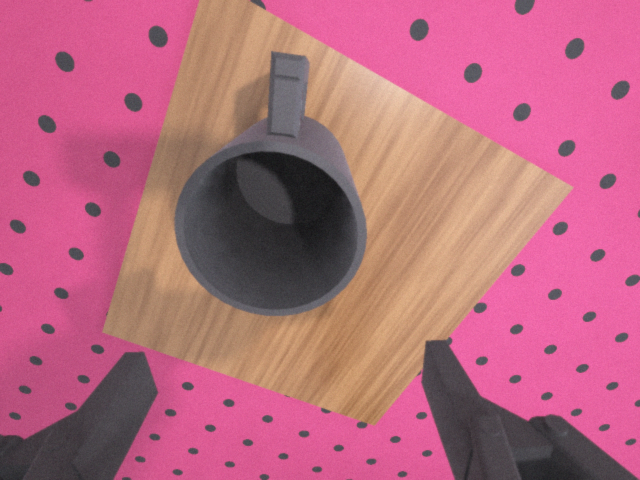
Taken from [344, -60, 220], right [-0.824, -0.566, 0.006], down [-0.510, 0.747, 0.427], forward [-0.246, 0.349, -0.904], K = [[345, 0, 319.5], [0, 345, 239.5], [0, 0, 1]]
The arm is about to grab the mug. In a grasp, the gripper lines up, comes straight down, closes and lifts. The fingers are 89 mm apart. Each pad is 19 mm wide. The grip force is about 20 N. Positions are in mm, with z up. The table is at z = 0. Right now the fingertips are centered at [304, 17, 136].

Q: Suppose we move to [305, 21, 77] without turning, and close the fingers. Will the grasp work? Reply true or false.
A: false
